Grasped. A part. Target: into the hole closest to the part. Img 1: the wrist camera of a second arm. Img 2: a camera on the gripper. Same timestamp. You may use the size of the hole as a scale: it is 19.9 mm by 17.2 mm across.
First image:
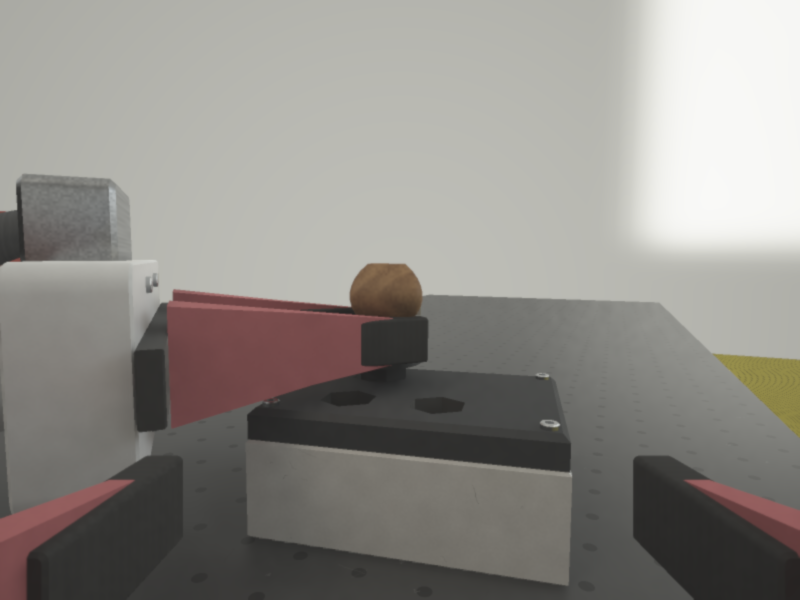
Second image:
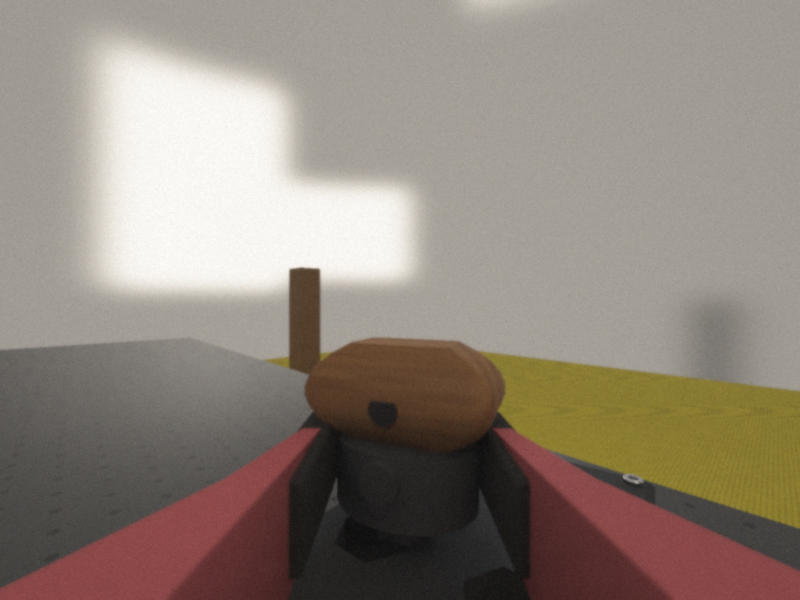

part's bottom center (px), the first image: (387, 376)
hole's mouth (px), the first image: (376, 375)
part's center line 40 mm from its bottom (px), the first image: (387, 276)
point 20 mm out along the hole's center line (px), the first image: (376, 327)
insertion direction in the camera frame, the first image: [0.00, 1.00, 0.08]
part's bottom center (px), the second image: (405, 524)
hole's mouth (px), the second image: (374, 532)
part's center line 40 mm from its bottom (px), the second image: (405, 362)
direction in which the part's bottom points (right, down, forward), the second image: [0.00, 1.00, 0.00]
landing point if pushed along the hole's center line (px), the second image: (405, 528)
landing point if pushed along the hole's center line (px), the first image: (387, 379)
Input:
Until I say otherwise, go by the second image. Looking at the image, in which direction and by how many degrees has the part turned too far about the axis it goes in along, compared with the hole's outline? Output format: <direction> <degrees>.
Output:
counterclockwise 14
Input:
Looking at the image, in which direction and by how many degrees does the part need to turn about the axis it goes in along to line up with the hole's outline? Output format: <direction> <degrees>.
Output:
clockwise 14
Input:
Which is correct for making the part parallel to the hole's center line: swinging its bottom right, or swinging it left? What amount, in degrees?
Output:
0°
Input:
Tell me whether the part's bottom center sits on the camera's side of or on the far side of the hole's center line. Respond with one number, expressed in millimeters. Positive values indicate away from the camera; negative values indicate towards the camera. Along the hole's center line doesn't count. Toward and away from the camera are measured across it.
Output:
1.3
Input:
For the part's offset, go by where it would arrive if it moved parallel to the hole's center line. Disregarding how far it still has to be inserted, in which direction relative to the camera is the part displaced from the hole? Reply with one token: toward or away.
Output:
away
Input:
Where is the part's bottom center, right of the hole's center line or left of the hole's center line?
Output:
right
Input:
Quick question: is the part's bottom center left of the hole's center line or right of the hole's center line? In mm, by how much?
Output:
right, 7.6 mm
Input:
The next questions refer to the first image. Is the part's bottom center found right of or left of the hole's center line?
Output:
right
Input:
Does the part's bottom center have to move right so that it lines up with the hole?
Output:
no
